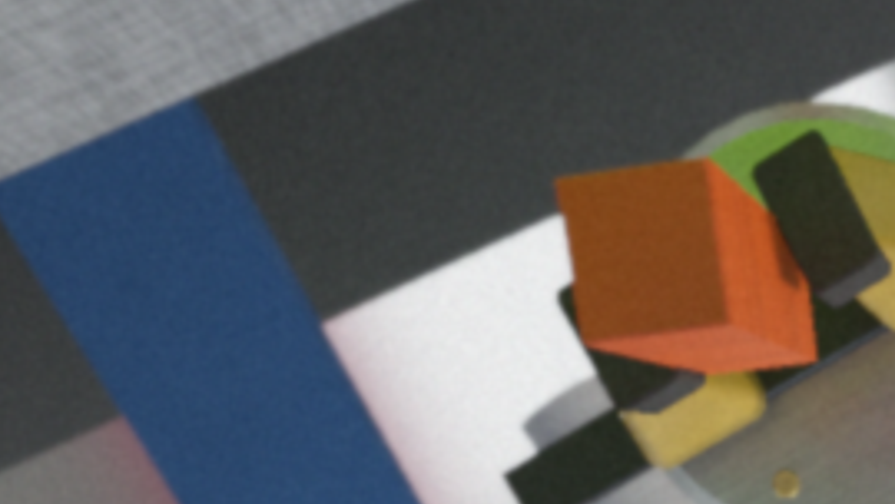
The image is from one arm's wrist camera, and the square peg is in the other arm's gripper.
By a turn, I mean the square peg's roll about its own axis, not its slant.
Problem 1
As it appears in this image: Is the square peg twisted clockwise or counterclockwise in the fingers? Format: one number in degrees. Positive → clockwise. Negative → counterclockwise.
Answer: 22
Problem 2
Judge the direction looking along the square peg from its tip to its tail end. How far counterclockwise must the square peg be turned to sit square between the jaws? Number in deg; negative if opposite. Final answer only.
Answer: 22
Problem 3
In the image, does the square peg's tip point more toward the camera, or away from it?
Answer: toward
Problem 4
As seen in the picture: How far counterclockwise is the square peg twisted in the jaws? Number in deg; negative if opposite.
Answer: -22
